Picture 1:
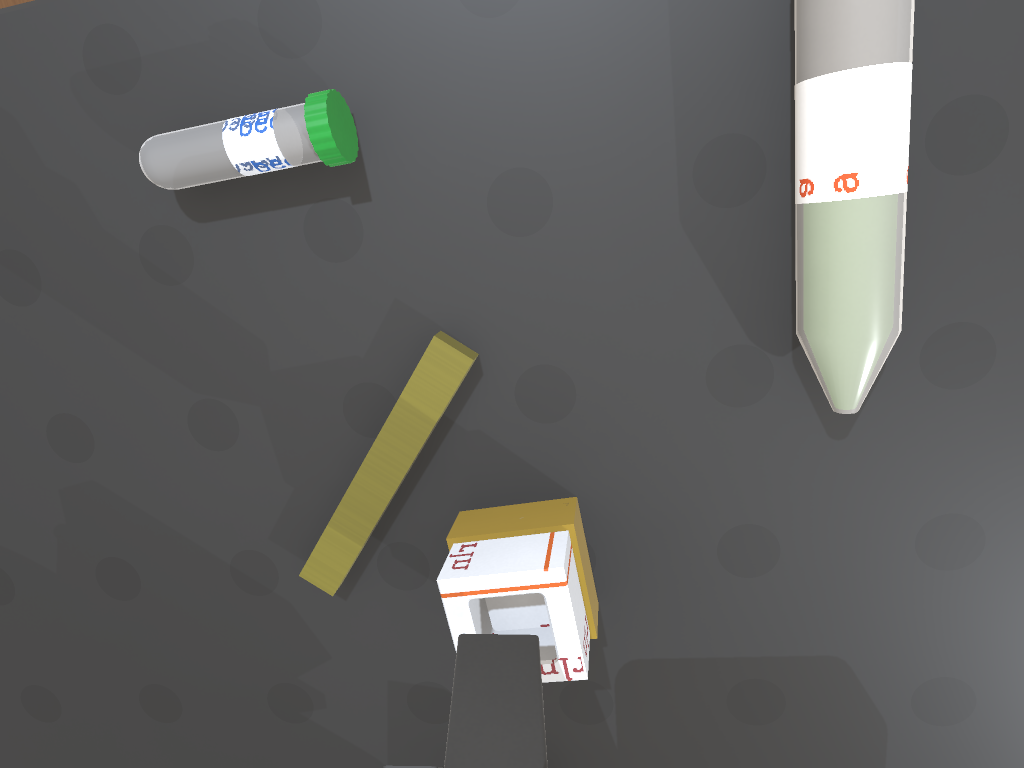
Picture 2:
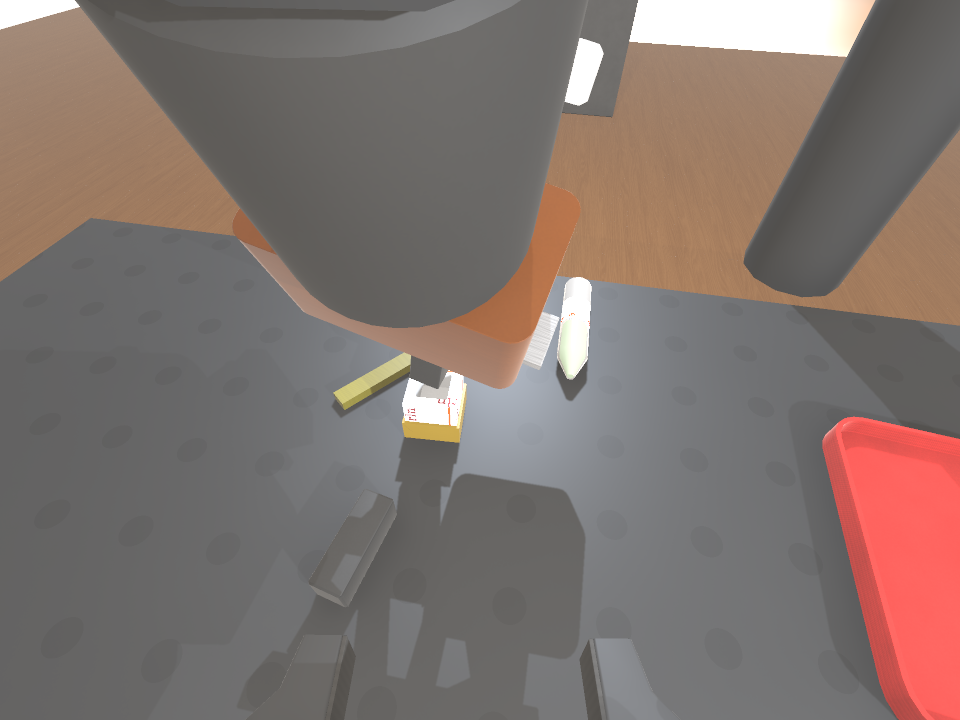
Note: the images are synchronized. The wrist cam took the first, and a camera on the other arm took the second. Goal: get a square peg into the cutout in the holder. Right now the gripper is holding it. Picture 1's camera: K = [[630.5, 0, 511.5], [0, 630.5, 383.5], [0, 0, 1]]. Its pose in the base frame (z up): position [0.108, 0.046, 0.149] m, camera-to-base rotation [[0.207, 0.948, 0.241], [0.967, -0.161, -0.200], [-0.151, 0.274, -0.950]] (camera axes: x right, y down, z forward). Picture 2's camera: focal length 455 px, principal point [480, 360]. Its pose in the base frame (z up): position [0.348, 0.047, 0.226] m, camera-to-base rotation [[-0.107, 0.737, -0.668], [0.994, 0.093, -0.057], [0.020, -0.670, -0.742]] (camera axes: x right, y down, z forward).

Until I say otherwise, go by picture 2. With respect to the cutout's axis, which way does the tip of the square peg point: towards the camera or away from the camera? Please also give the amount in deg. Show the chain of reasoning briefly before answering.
Tip at [429, 373]
10 mm back along its center line: [431, 361]
If it were straight, that would be at [428, 360]
The difference has a component of 1.4 px towards the camera
At about 1.44 px/mm, that's 1.4 / 1.44 = 1.0 mm
Its back end leans asin(1.0 / 10) = 6° that way, so its tip points away from the camera
So: 6° away
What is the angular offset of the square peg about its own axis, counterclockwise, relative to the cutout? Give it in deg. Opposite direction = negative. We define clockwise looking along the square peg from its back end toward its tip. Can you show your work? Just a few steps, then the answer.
Across its tip, its midline runs from [417, 368] to [442, 378]
Matched to the cutout, that would run from [416, 370] to [443, 375]
So it's rolled about 14° clockwise
So: -14
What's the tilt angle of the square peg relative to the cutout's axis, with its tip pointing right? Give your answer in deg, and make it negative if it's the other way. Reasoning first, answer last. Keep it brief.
Tip at [429, 373]
10 mm back along its center line: [431, 361]
If it were straight, that would be at [428, 360]
The difference has a component of 2.4 px right
At about 1.95 px/mm, that's 2.4 / 1.95 = 1.2 mm
Its back end leans asin(1.2 / 10) = 7° that way, so its tip points left
So: -7
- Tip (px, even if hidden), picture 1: [498, 663]
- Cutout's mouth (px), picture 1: [512, 631]
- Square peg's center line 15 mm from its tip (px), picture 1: [496, 722]
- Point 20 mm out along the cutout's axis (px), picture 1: [496, 698]
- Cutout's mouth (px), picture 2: [433, 384]
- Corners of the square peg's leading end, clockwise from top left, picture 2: [422, 358], [447, 368], [436, 388], [411, 378]
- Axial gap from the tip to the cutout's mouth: 10.0 mm
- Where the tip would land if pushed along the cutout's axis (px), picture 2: [430, 384]
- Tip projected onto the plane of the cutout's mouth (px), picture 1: [505, 632]
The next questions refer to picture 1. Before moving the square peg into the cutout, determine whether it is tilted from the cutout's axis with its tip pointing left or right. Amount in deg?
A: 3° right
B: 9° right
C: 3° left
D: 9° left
D
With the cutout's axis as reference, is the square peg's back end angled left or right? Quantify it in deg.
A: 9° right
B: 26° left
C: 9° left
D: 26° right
A
